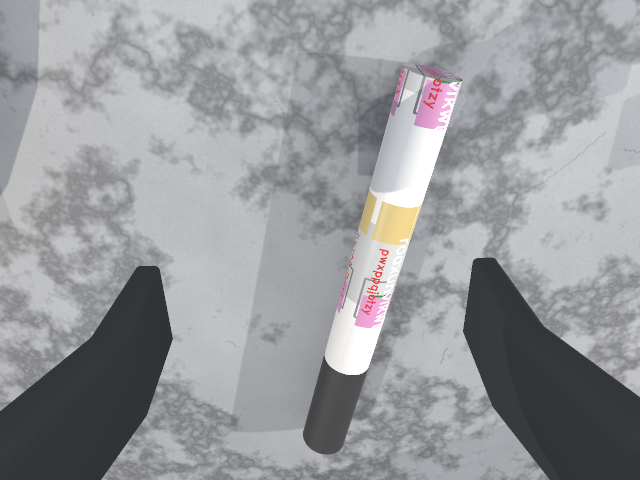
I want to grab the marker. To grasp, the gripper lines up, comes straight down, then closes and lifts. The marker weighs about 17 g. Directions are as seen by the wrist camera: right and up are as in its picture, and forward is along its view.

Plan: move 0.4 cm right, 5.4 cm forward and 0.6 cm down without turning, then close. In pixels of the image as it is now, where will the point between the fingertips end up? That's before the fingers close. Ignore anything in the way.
(332, 300)

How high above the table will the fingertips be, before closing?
1.1 cm

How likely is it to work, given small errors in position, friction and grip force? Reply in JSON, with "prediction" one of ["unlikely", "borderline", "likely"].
{"prediction": "borderline"}

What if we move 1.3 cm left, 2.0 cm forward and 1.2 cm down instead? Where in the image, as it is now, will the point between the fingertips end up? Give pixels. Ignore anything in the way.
(269, 340)

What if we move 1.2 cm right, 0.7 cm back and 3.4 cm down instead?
(376, 465)

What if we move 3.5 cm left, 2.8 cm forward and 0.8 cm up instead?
(190, 261)

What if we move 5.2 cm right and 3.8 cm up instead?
(552, 129)

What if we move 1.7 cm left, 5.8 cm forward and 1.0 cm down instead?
(264, 311)

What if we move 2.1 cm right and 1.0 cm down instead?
(409, 347)
